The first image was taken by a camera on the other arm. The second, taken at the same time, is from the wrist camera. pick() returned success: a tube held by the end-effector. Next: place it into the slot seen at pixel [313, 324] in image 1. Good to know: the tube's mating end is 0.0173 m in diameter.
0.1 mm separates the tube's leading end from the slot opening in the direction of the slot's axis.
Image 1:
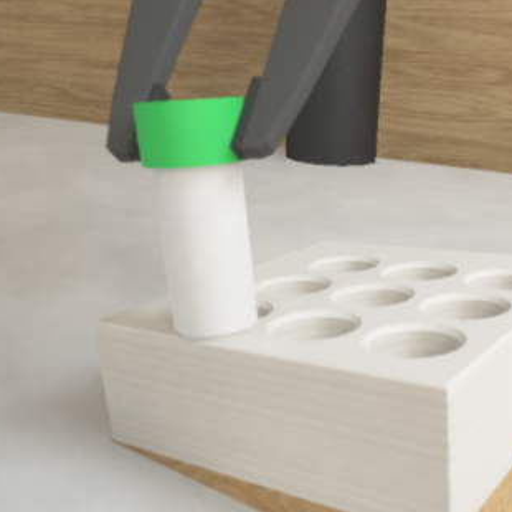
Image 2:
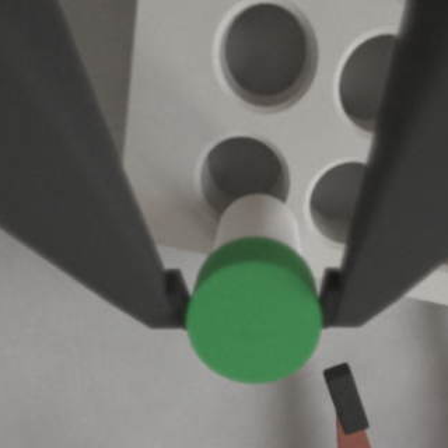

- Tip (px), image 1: (216, 327)
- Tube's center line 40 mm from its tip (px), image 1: (192, 133)
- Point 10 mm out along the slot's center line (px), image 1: (310, 278)
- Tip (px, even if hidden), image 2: (258, 232)
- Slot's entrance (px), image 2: (351, 206)
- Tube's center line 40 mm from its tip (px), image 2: (254, 309)
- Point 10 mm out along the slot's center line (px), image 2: (356, 219)
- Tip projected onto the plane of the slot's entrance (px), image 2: (258, 232)
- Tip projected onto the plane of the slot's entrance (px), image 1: (217, 327)

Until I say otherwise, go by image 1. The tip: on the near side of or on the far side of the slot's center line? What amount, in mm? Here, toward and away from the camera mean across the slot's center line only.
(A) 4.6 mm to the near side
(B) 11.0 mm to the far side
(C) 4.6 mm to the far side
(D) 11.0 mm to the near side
C

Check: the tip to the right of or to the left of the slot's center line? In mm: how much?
Left, 20.3 mm

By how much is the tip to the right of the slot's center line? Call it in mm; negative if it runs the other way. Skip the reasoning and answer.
-20.3
